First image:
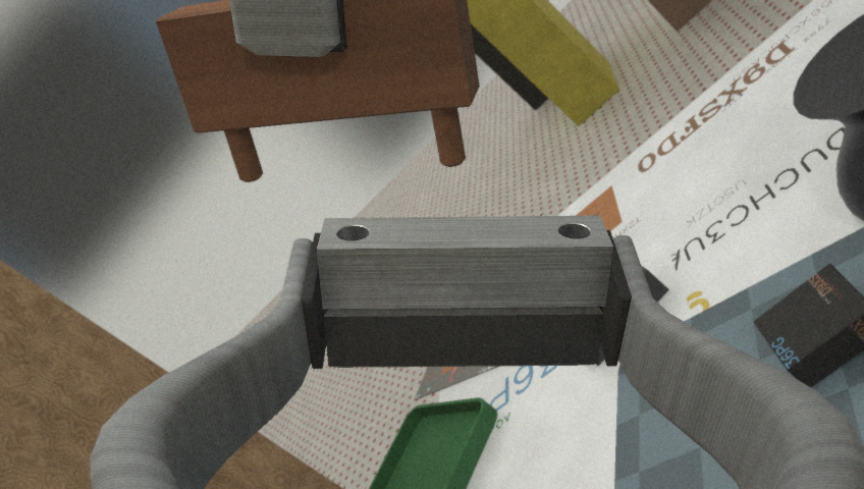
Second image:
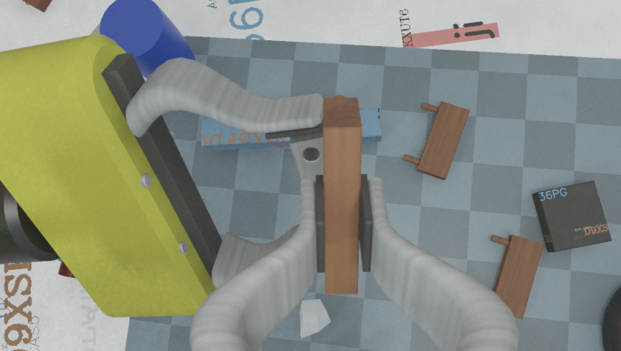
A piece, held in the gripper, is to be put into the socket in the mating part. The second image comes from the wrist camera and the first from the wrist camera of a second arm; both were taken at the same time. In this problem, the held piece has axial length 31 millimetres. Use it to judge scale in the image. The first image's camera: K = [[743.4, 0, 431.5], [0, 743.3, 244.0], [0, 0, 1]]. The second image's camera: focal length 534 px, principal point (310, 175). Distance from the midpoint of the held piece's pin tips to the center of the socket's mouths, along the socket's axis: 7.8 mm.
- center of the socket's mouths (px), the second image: (324, 199)
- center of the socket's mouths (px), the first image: (463, 231)
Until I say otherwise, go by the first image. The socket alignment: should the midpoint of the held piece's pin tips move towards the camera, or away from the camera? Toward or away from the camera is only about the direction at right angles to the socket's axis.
towards
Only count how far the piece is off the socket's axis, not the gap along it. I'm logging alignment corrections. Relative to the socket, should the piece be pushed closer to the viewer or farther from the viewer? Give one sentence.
It should be pushed closer to the viewer.
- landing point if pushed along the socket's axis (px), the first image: (351, 209)
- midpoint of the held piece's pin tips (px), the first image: (349, 171)
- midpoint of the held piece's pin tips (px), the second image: (339, 161)
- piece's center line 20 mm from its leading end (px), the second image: (340, 195)
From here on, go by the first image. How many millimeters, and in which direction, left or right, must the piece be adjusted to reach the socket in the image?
20.0 mm, right
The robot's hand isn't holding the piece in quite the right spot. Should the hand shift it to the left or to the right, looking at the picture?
It should shift it to the right.
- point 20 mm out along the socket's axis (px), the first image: (465, 123)
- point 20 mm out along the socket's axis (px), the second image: (326, 241)
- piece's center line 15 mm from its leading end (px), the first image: (329, 90)
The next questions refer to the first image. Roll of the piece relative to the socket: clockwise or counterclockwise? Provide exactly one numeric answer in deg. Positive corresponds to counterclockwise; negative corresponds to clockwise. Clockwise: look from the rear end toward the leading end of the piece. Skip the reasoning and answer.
-12.1
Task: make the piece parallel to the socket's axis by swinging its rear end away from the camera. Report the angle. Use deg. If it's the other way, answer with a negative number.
-1.2
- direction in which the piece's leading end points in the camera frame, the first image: [0.17, 0.86, 0.48]
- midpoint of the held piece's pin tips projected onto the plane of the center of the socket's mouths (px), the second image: (338, 146)
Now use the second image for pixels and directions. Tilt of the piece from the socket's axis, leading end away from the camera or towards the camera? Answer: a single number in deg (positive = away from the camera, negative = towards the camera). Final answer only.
9.4
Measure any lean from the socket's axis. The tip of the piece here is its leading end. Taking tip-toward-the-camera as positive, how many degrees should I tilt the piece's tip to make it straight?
9.4 degrees
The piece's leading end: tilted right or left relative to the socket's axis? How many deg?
0.8° right
